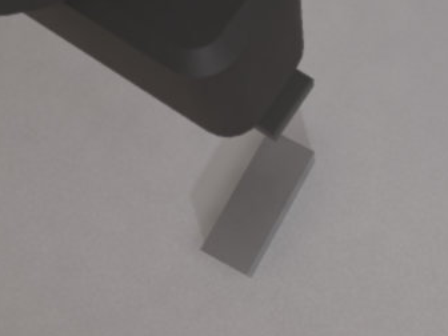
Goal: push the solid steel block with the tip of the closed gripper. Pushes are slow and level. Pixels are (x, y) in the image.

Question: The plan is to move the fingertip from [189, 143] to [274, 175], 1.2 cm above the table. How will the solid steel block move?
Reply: It slides, and turns clockwise by about 40° (seen from above).
